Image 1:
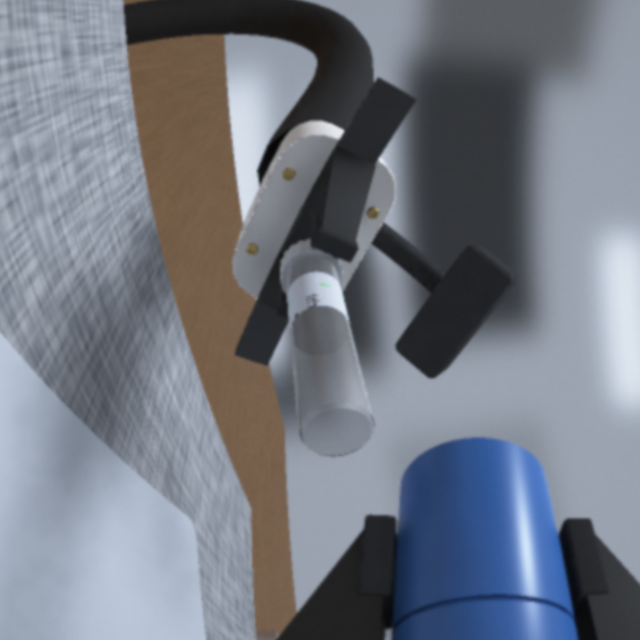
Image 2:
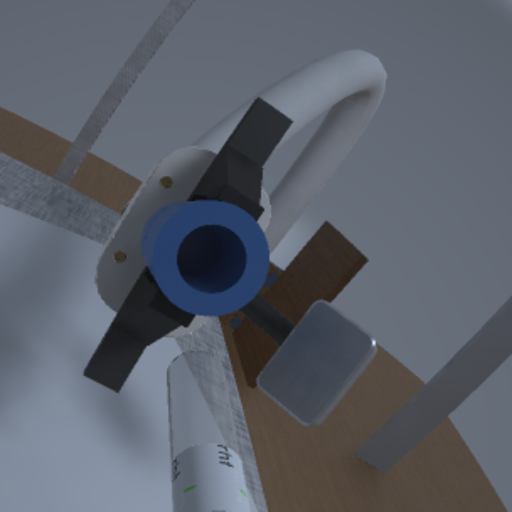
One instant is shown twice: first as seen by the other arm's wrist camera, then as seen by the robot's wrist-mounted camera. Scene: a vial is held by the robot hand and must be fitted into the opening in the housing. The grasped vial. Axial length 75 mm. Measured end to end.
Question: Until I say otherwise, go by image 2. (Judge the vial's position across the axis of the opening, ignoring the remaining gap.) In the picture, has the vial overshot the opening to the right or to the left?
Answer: It has overshot to the left.

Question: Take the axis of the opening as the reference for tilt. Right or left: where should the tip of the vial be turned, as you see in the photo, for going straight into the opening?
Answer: left

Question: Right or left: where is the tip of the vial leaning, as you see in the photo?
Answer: right

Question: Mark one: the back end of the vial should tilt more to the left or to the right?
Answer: right

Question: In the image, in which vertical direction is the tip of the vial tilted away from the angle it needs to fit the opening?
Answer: Up

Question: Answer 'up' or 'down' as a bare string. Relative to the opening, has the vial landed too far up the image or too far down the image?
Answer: down

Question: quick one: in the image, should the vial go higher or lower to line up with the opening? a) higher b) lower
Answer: a
